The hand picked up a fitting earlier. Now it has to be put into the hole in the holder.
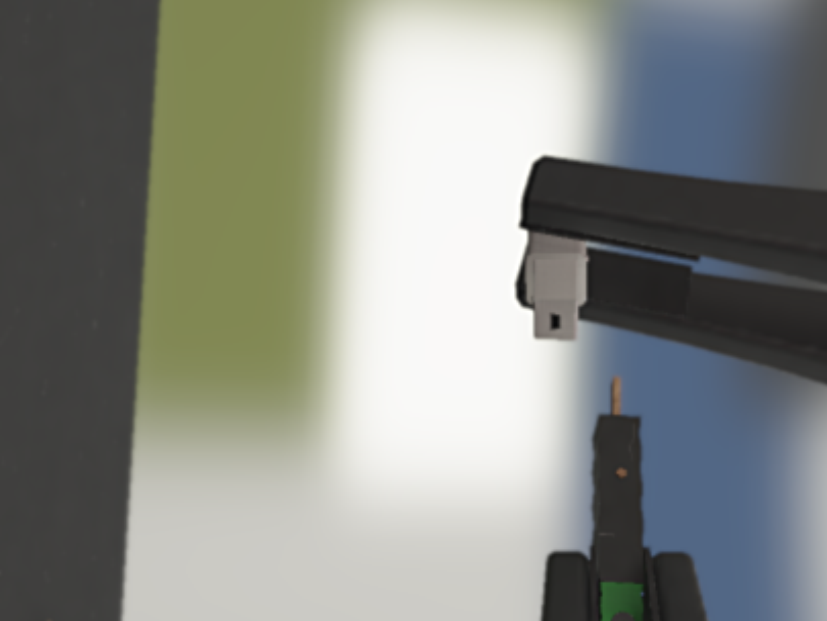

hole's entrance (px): (555, 321)
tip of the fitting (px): (615, 381)
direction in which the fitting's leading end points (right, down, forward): [0.02, -0.84, 0.54]
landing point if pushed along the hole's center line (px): (614, 336)

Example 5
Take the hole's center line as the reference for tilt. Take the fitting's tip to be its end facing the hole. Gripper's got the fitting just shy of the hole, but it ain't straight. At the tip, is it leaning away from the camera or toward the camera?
Toward

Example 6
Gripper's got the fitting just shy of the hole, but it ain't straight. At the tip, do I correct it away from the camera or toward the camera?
Away

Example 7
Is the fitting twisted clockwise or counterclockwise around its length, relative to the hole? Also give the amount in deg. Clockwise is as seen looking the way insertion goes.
Unclear from this view: somewhere between 25° clockwise and 6° counterclockwise. A closer look or another angle would help.

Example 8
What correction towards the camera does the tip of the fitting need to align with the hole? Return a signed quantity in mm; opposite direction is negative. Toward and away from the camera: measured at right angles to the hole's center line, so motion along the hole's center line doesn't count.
+3.9
